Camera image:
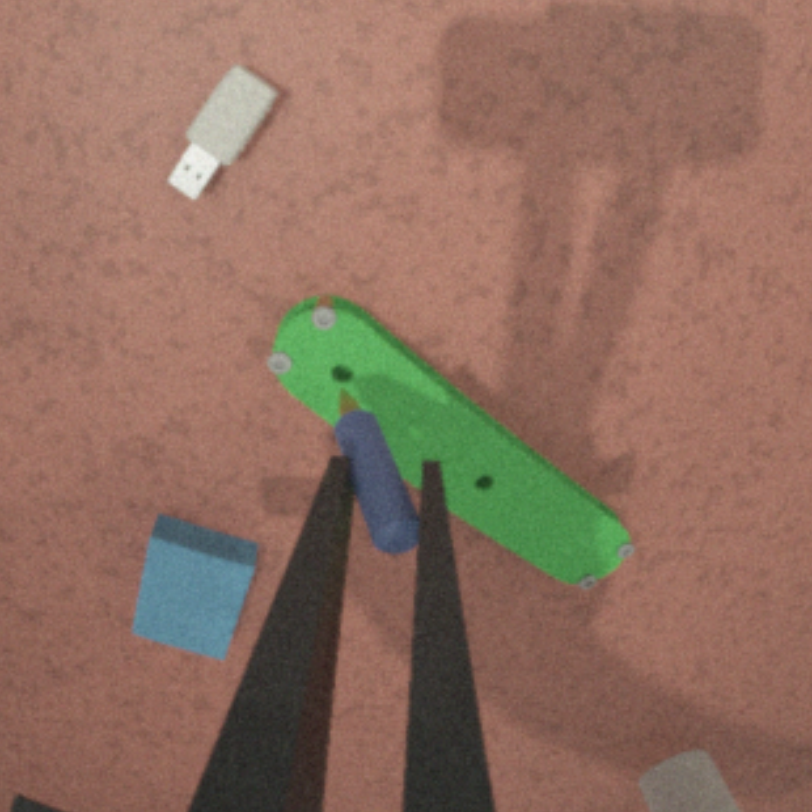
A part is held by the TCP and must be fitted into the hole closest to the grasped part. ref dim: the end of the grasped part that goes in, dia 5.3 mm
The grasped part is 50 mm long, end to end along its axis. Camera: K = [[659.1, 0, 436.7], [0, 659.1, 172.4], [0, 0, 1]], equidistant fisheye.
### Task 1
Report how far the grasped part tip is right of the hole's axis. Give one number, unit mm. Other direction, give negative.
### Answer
-0.1

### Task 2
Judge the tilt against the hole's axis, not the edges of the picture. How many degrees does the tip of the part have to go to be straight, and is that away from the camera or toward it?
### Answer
12°, away from the camera

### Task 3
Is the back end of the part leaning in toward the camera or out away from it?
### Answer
away
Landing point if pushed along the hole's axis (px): [341, 374]

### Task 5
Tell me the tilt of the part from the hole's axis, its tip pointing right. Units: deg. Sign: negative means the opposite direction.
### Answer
-12

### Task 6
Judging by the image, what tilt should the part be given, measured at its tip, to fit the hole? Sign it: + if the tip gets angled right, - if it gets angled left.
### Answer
12°
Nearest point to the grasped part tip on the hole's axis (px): [342, 388]
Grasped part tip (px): [341, 388]
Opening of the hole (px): [342, 374]
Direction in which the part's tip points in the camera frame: [-0.34, -0.35, 0.87]
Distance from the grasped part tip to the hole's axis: 0.1 mm
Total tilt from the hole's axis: 17°
